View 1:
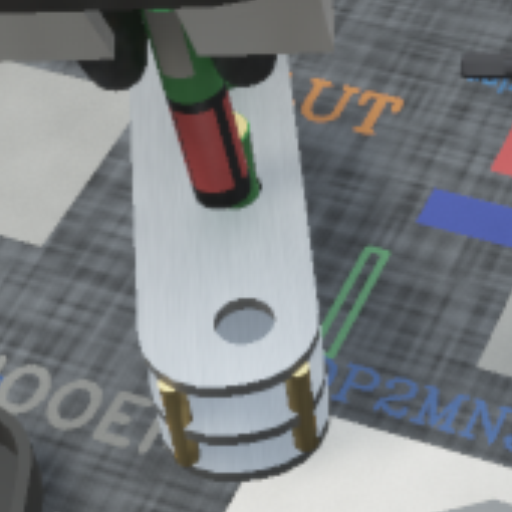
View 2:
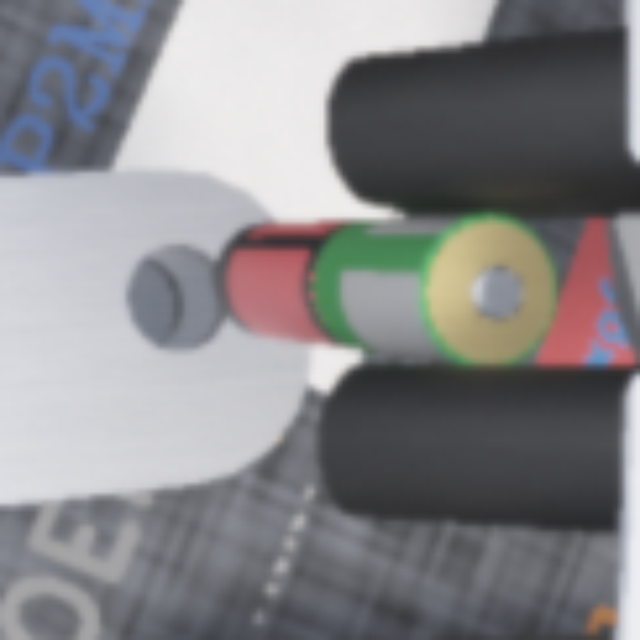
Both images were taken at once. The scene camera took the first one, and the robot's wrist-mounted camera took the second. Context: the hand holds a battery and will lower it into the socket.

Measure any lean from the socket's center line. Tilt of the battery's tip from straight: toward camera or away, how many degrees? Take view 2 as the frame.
Away, 3°
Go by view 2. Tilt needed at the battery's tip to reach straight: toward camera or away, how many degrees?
Toward, 3°
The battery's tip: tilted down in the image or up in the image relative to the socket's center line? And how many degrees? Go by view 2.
Up, 4°
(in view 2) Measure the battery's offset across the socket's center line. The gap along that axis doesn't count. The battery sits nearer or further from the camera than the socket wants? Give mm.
Nearer, 3 mm.
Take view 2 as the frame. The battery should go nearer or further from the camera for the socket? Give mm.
Further, 3 mm.
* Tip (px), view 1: (223, 190)
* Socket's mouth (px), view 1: (244, 320)
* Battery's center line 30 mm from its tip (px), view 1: (187, 58)
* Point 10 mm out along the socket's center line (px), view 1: (238, 285)
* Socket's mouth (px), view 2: (178, 298)
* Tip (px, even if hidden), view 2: (267, 279)
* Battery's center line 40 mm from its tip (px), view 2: (465, 291)
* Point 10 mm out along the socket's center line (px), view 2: (210, 292)
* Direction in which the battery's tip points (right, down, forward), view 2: [-0.26, -0.09, 0.96]
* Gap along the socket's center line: 32 mm
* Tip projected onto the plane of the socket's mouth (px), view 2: (153, 299)
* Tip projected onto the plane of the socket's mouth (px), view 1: (243, 309)
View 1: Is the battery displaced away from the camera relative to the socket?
Yes
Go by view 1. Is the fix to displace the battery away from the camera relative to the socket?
No
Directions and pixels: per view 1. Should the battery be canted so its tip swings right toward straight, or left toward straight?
Left
